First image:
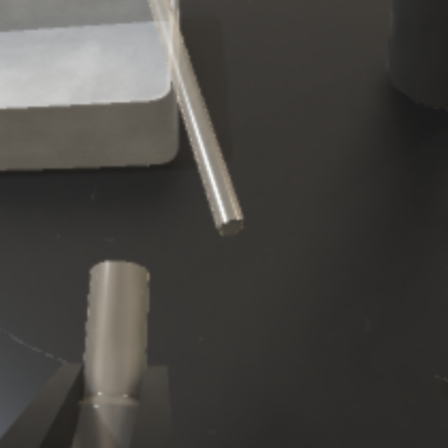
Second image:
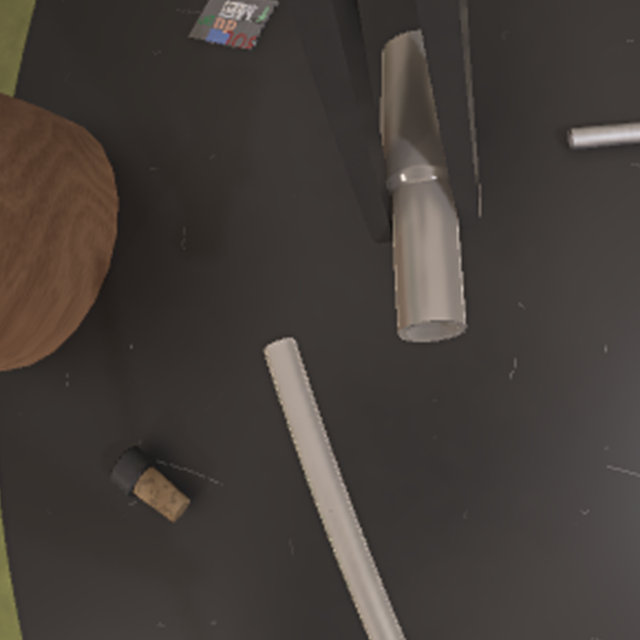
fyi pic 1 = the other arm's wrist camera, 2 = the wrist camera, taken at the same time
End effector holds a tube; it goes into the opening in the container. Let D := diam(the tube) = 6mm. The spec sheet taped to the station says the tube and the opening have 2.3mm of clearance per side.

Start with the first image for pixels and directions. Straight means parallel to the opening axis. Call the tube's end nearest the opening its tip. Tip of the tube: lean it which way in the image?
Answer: Left
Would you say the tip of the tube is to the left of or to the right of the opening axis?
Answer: Right
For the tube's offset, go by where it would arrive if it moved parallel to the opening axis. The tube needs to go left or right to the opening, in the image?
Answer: Left
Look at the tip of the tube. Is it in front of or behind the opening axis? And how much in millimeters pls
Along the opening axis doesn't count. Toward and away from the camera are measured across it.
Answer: 19 mm in front
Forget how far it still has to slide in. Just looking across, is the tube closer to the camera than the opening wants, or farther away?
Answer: closer
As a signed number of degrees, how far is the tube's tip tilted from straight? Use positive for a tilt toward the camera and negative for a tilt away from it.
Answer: +7°
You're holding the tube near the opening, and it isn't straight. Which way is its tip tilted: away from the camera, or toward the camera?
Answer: toward
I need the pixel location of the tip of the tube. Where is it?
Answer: x=231, y=227
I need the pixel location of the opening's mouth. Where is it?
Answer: x=119, y=272
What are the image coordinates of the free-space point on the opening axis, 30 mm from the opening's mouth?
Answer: x=126, y=165
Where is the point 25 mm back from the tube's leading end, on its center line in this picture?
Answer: x=203, y=141
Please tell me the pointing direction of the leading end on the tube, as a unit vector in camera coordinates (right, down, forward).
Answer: [0.22, 0.66, -0.72]
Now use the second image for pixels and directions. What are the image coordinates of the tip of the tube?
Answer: x=279, y=345
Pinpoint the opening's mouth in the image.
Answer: x=432, y=331
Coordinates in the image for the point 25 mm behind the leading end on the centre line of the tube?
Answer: x=322, y=472
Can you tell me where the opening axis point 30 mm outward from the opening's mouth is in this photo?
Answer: x=446, y=478
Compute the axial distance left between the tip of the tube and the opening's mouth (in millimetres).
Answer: 3
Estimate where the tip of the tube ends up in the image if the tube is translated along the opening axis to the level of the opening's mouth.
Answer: x=278, y=330
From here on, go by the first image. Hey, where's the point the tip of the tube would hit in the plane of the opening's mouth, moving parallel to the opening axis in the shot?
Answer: x=231, y=239
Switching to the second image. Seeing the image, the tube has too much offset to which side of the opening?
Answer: The left
